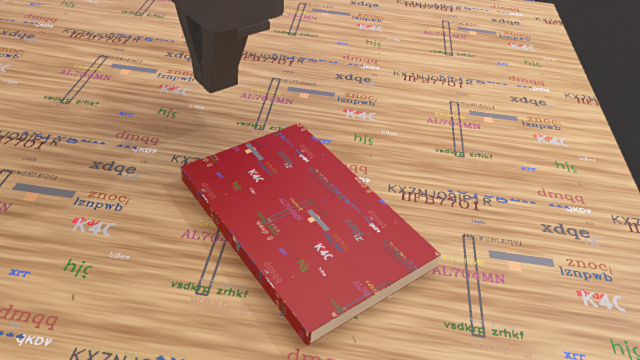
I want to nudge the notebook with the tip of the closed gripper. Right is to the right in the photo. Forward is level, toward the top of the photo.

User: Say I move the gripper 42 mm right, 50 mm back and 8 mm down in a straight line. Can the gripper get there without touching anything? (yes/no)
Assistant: yes
